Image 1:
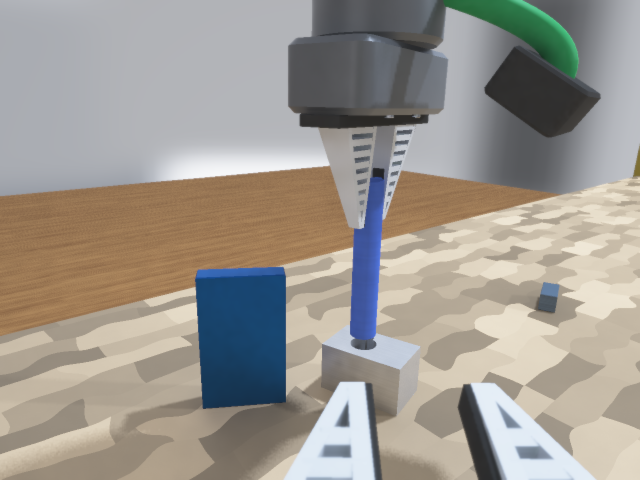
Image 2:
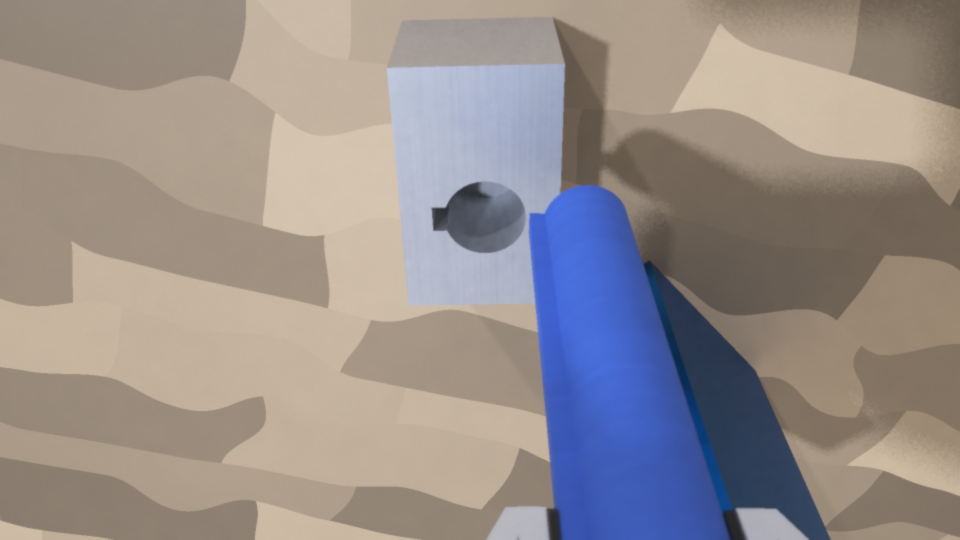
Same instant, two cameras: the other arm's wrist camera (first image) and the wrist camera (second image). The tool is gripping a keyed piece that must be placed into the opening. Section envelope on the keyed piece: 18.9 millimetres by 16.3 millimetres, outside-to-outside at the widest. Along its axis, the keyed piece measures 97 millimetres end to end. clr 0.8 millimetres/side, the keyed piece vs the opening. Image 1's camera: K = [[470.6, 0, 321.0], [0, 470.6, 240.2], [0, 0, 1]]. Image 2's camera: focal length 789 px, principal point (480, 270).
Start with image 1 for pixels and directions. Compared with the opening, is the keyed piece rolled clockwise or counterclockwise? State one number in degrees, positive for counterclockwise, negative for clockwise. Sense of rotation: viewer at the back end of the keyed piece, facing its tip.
-2
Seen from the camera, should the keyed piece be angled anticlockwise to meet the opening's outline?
Yes
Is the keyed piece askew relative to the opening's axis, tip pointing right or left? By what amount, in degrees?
0°
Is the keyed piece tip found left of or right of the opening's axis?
left
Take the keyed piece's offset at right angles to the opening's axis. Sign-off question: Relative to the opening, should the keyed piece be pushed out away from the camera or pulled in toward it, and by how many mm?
Out away from the camera, 21 mm
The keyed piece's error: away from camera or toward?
Toward the camera.
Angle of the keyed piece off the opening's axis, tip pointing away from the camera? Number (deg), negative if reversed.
0
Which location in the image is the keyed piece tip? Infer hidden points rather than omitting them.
(362, 333)
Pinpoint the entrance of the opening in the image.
(363, 343)
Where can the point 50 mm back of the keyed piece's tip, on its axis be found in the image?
(366, 258)
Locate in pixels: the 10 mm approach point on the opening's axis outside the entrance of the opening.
(364, 330)
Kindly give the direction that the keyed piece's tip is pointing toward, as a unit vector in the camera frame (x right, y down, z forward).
[-0.02, 0.96, 0.28]
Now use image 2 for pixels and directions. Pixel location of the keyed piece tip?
(584, 222)
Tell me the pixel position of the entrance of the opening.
(485, 218)
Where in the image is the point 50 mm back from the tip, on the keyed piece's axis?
(622, 397)
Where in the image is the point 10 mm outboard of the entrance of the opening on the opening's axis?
(485, 241)
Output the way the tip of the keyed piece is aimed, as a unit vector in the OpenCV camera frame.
[0.01, -0.54, 0.84]
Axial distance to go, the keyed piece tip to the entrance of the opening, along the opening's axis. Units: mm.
18 mm
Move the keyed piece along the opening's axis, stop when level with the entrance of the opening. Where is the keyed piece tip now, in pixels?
(575, 180)
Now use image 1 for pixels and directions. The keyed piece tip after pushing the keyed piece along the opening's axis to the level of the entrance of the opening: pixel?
(361, 359)
